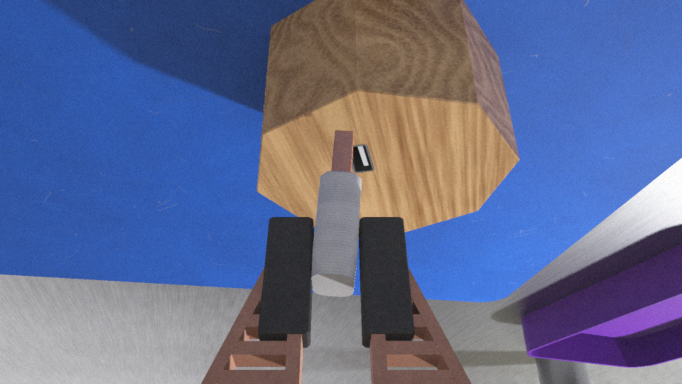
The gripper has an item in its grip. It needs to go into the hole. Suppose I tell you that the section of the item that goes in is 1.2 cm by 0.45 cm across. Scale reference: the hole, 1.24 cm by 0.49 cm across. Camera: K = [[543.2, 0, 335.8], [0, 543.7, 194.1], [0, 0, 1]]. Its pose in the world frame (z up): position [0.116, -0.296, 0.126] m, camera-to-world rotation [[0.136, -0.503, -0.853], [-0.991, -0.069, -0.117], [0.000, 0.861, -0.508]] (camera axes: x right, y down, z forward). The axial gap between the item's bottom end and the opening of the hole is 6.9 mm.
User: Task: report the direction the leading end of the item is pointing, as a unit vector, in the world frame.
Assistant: [0.03, -0.07, -1.00]
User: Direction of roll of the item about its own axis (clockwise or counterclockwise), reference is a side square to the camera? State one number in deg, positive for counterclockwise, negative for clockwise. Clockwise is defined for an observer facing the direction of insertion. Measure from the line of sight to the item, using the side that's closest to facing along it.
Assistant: 2
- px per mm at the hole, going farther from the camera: 2.0
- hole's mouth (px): (360, 159)
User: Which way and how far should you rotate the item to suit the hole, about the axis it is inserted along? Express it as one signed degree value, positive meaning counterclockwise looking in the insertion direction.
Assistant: +13°
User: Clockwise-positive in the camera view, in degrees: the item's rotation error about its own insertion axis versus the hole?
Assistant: 13°
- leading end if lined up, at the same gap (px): (360, 179)
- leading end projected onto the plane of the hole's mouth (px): (343, 122)
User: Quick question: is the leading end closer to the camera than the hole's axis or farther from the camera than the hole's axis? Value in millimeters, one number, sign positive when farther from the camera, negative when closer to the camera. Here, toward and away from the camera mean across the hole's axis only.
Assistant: -16.7
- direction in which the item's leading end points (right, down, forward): [0.07, -0.87, 0.49]
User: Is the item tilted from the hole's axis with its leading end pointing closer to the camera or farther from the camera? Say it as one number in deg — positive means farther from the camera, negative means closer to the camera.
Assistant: -1
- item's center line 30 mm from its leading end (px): (335, 256)
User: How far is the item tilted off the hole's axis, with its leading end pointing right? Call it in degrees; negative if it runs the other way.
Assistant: 4
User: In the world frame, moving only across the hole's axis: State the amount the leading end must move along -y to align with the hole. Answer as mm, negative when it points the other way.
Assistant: 7.0
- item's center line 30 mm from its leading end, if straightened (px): (345, 256)
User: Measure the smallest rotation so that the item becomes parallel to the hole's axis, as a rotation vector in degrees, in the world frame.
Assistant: [4, 2, 0]
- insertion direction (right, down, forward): [0.00, -0.86, 0.51]
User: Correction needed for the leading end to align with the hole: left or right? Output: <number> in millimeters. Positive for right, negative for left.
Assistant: 4.2
